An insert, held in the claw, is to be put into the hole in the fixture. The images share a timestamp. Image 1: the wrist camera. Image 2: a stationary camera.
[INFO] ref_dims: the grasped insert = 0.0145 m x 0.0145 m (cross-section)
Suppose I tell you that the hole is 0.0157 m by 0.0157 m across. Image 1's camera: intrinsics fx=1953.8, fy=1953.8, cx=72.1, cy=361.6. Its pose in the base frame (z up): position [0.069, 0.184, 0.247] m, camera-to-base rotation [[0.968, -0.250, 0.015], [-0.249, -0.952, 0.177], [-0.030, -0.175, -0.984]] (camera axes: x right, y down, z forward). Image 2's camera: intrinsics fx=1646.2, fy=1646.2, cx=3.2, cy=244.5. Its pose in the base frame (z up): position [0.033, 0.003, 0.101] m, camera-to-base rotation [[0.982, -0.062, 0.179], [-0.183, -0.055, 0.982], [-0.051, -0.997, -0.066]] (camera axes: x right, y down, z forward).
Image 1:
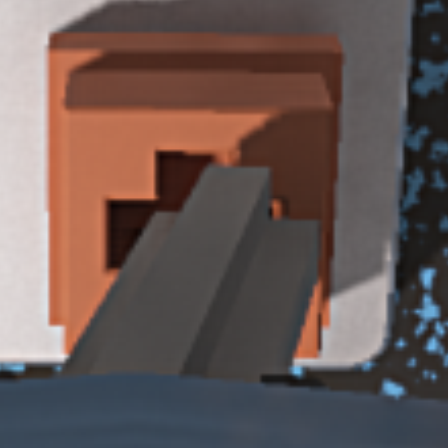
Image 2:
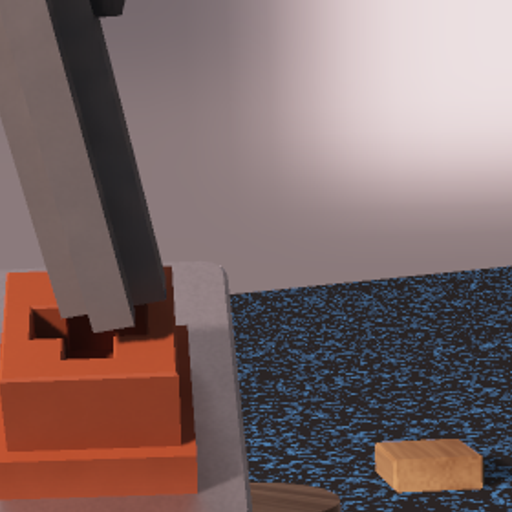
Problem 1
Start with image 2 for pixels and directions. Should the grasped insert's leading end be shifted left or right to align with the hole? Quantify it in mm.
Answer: 3.6 mm left
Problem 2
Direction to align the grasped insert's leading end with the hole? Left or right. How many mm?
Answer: 3.6 mm left
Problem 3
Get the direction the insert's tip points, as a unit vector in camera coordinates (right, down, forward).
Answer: [0.26, 0.80, 0.54]
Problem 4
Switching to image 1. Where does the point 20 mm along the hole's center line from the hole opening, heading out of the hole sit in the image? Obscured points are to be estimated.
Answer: (200, 317)
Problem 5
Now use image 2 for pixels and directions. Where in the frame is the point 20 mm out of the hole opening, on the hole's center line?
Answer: (79, 201)
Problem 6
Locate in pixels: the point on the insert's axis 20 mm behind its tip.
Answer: (79, 176)
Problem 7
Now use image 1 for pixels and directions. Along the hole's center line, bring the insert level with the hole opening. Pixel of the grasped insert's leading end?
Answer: (235, 233)
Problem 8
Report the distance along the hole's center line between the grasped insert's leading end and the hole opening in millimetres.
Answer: 3.5 mm
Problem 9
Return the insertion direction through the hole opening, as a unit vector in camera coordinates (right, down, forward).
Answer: [0.04, -0.38, 0.92]
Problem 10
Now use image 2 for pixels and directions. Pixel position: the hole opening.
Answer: (88, 320)
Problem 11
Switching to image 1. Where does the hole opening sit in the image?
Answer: (194, 236)
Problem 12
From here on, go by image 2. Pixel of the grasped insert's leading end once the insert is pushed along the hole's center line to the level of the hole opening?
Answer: (114, 317)
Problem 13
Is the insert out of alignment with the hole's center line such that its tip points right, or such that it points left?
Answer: right
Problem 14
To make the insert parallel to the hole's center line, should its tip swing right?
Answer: no
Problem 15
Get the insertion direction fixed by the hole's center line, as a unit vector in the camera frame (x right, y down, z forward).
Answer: [0.09, 0.80, 0.59]
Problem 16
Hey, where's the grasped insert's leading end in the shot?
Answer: (113, 297)
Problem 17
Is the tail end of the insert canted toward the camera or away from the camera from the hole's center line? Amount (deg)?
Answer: 3 degrees away
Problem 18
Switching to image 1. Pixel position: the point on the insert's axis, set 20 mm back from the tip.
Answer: (204, 318)
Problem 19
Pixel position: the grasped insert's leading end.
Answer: (236, 246)
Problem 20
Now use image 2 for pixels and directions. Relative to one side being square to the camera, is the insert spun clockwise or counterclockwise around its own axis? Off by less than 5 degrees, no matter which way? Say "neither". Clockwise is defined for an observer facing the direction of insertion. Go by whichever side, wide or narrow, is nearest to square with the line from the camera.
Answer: clockwise
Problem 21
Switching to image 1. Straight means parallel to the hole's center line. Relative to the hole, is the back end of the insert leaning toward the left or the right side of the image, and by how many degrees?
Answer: Toward the left side, 9 degrees
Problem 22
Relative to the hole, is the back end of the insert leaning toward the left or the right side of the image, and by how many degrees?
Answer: Toward the left side, 9 degrees
